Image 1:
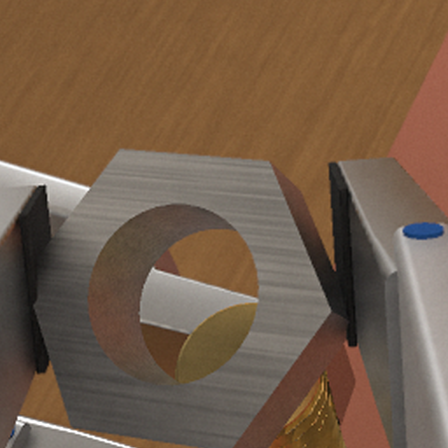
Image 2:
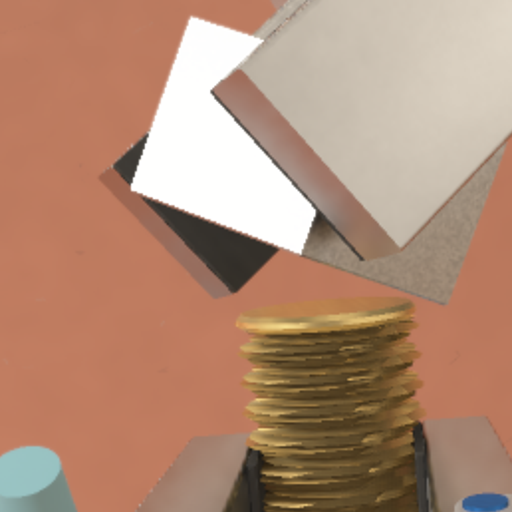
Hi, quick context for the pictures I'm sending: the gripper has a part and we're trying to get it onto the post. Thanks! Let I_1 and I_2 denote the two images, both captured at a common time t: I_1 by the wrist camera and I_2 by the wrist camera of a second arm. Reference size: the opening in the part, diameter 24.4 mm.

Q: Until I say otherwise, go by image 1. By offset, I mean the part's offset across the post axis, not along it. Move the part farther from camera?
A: No
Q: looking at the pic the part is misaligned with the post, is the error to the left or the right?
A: to the left
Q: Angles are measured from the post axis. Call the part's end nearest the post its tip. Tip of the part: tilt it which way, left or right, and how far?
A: 13° to the left
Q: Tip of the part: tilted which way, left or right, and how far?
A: 13° to the right
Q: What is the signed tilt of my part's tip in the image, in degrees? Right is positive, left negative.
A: 13°
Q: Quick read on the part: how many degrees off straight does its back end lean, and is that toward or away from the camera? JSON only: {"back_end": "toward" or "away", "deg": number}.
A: {"back_end": "toward", "deg": 21}
